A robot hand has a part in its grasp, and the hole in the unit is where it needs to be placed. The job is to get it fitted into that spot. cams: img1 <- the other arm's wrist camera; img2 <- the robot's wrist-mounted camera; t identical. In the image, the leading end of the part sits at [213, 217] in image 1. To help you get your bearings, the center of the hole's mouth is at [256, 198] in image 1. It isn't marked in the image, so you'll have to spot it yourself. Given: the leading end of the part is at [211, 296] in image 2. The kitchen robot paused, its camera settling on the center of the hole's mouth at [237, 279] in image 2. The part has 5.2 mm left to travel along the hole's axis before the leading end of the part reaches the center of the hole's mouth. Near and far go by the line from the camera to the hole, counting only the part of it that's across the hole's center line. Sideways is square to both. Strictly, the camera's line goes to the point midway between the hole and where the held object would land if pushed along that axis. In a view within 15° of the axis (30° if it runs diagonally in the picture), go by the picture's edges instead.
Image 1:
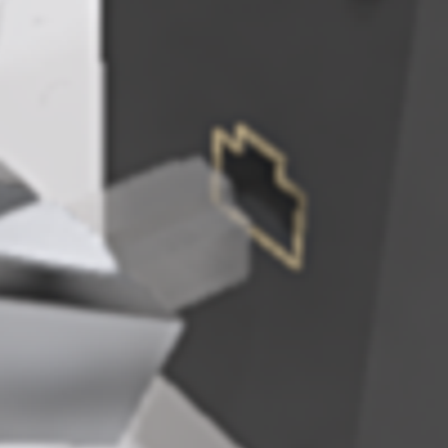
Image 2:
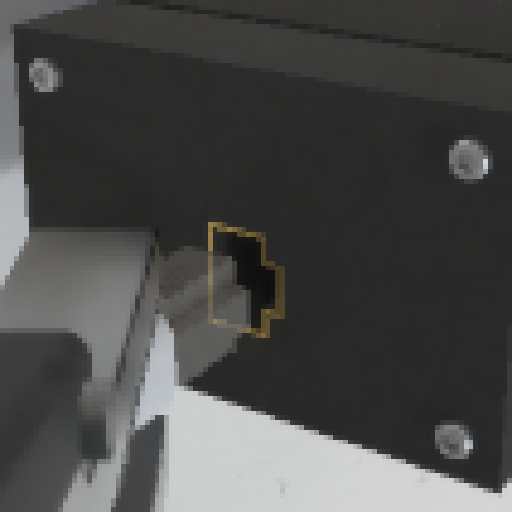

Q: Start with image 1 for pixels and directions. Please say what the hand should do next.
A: It's lined up and straight, so guide it straight in.
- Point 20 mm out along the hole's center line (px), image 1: [84, 272]
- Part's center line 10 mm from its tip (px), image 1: [127, 254]
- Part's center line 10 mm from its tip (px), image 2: [159, 330]
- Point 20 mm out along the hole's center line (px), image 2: [132, 347]
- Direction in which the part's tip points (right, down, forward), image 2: [0.53, -0.30, 0.80]
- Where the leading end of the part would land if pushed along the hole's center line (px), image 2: [236, 279]
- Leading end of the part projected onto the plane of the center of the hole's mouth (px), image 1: [256, 199]
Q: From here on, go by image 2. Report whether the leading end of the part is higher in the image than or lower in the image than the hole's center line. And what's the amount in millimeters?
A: 0.1 mm higher
